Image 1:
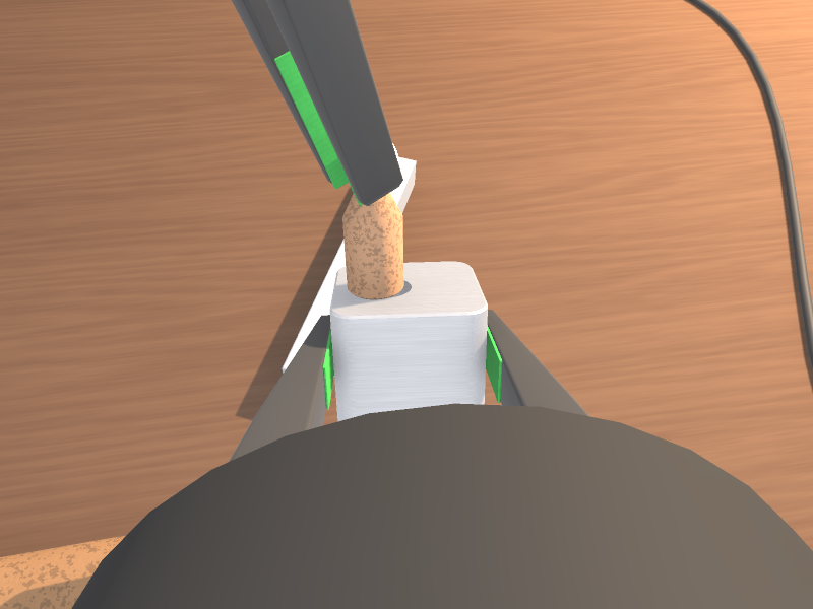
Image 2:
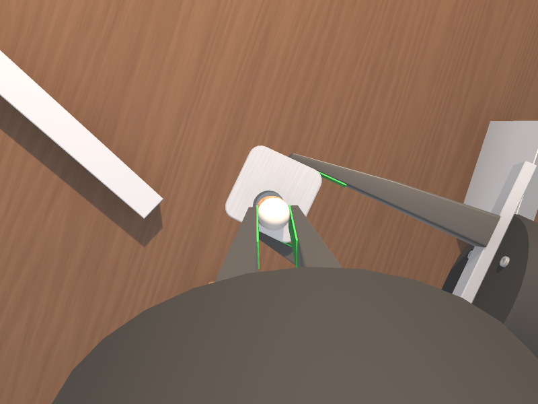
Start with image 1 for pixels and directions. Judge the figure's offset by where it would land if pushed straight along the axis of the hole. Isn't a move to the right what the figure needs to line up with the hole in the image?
Yes
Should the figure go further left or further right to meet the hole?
right
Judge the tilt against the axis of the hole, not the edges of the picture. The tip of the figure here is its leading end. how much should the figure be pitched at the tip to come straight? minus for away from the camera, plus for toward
+8°
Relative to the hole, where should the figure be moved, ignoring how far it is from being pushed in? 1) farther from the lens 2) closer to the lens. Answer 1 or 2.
1
